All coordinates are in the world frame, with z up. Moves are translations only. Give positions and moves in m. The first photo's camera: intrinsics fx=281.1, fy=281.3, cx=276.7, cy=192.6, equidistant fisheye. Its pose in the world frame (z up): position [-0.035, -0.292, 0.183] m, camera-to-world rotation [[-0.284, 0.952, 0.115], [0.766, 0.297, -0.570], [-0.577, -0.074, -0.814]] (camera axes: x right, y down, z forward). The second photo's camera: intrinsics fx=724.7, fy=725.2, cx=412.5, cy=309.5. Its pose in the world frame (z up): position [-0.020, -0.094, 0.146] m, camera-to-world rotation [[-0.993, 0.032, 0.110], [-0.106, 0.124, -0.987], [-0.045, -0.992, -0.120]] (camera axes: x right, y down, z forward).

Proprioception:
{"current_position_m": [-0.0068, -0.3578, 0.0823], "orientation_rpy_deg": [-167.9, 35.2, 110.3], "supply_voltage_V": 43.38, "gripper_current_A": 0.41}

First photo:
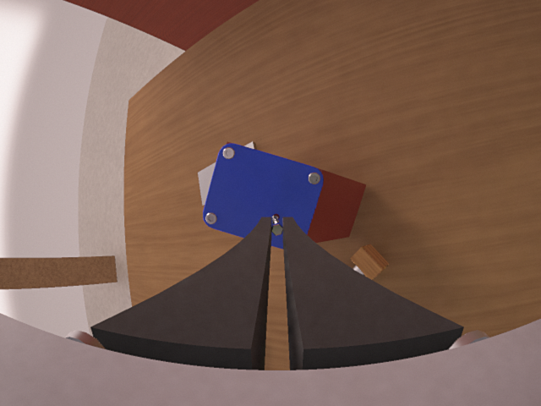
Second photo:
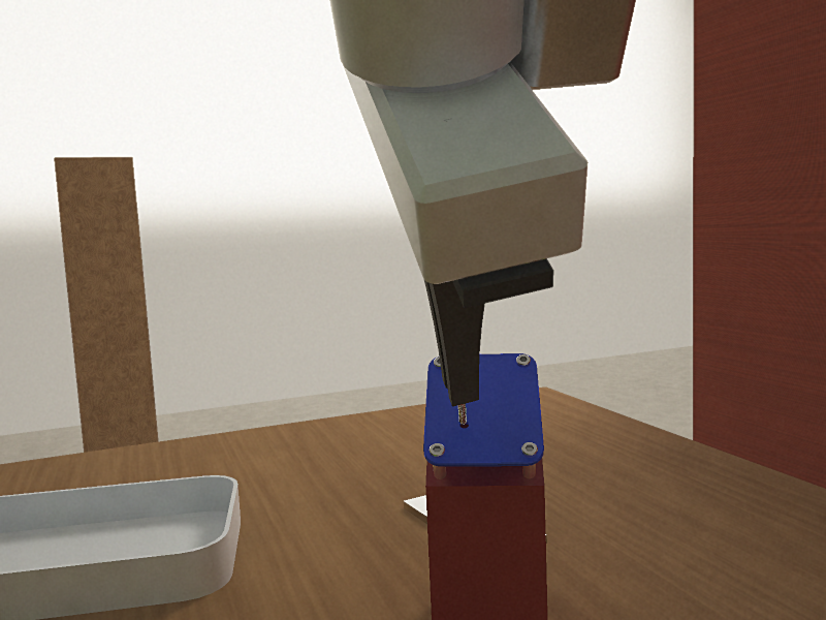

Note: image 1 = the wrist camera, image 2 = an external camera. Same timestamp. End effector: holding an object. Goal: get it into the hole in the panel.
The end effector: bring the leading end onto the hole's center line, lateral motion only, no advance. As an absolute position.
[-0.0073, -0.3574, 0.0820]
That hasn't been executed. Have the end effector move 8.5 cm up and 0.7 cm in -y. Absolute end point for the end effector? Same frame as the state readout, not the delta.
[-0.0068, -0.3648, 0.1673]
